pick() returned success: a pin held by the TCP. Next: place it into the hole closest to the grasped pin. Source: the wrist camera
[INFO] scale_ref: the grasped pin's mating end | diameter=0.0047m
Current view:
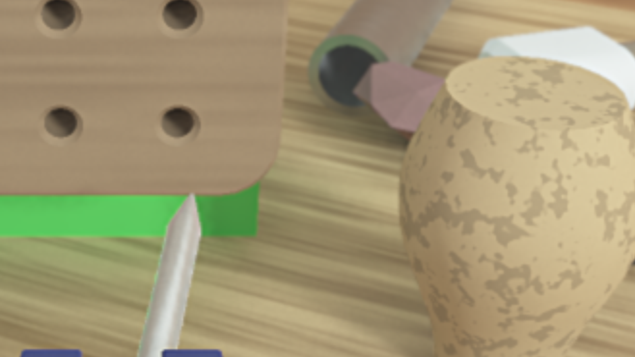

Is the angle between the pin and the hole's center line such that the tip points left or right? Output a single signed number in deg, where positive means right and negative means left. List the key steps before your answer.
Tip at (191, 195)
20 mm back along its center line: (169, 297)
If it were straight, that would be at (199, 272)
The difference has a component of 32.1 px left
At about 7.71 px/mm, that's 32.1 / 7.71 = 4.2 mm
Its rear end leans asin(4.2 / 20) = 12° that way, so its tip points right
Answer: 12

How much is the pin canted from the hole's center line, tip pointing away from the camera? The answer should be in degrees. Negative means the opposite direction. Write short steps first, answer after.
If it were straight, the pin would be seen about 30° from end-on
It's seen about 43° from end-on
Its rear end leans 43 - 30 = 13° away from the camera, so its tip points towards the camera
Answer: -13

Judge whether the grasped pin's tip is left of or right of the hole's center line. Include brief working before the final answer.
Tip at (191, 195), hole at (177, 125)
Gap along the axis ≈ 20.9 mm
Pushed straight in, it lands at (185, 129)
Its miss has a component of 7.3 px right
Scale that way ≈ 6.4 px/mm
Offset = 7.3 / 6.4 = 1.1 mm
Answer: Right

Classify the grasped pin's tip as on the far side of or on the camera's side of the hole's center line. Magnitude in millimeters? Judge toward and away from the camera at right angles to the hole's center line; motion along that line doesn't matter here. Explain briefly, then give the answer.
Tip at (191, 195), hole at (177, 125)
Gap along the axis ≈ 20.9 mm
Pushed straight in, it lands at (185, 129)
Its miss has a component of 3.9 px away from the camera
Scale that way ≈ 5.7 px/mm
Offset = 3.9 / 5.7 = 0.7 mm
Answer: Far side, 0.7 mm

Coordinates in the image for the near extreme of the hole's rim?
(176, 111)

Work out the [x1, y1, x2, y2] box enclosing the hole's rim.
[161, 111, 194, 140]

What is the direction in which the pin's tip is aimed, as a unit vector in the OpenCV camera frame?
[0.19, -0.62, 0.77]

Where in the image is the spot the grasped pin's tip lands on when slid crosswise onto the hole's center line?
(183, 191)

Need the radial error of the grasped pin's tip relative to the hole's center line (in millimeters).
1.3 mm
